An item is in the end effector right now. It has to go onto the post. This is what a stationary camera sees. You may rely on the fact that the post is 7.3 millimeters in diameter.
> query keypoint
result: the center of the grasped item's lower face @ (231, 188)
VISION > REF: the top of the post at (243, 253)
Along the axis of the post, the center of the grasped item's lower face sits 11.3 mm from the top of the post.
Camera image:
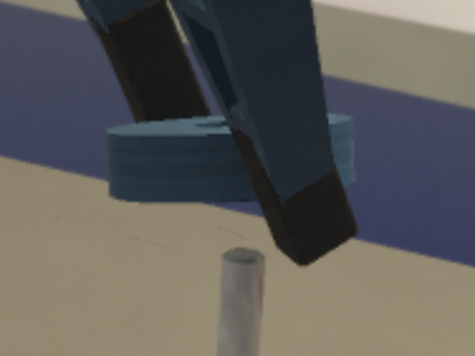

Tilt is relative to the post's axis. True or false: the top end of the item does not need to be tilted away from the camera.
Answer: True
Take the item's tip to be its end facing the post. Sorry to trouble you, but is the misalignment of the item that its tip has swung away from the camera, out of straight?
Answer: No
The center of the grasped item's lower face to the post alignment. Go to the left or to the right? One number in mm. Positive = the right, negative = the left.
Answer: 3
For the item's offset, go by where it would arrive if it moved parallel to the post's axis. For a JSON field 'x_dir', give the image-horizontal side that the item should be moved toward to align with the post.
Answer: right
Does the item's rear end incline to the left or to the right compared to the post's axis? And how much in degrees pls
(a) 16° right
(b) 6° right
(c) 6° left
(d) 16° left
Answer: c
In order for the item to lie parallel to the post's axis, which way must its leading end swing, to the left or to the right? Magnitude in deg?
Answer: Left, 6°
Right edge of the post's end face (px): (261, 253)
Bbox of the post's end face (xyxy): [226, 247, 261, 258]
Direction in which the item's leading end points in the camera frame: [0.06, 0.99, 0.15]
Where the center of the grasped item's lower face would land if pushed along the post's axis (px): (228, 254)
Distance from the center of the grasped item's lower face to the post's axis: 3 mm
